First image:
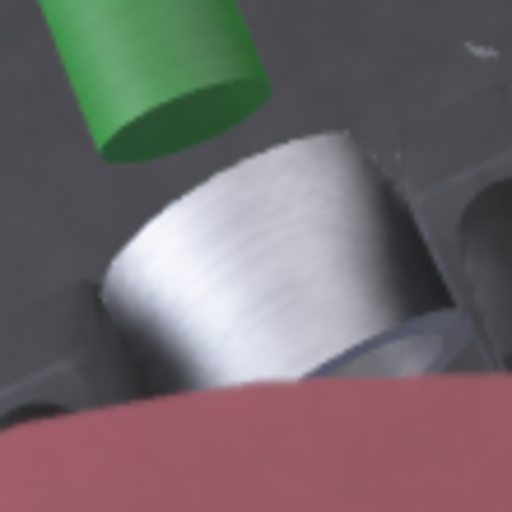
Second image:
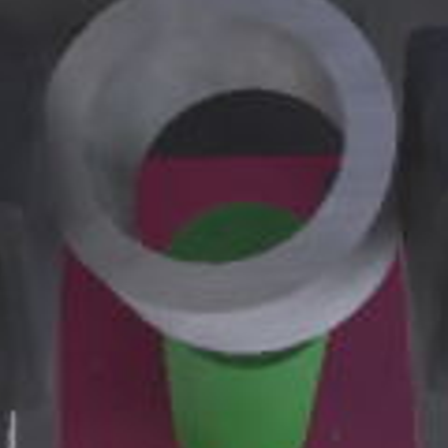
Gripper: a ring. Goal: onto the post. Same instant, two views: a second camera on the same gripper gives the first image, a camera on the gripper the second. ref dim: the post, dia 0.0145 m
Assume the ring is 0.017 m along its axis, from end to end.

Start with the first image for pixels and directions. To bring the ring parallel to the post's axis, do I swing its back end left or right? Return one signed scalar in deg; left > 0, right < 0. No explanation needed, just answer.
+8.2

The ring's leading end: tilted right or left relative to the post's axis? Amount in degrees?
8.2 degrees left

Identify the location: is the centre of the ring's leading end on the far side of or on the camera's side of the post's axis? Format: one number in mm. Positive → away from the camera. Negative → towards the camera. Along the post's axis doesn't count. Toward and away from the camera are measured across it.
+4.5

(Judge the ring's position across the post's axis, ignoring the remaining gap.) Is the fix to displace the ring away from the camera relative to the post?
No

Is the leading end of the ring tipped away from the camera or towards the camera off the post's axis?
Away

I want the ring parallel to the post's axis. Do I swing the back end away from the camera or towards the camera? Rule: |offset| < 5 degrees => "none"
Away
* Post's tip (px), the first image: [186, 122]
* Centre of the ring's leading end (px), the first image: [236, 225]
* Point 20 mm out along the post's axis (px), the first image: [282, 355]
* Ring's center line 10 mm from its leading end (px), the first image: [299, 328]
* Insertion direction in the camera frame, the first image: [-0.38, -0.91, 0.17]
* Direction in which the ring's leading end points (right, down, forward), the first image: [-0.49, -0.82, 0.29]
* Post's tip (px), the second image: [247, 284]
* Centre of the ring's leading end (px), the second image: [247, 197]
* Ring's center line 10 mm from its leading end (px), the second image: [228, 162]
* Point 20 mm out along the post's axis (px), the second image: [251, 197]
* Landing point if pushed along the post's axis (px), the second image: [246, 232]
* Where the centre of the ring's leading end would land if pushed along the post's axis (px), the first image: [198, 134]

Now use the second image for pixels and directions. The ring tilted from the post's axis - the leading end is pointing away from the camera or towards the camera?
Away

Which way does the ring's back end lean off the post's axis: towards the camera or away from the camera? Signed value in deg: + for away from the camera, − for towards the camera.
-6.4
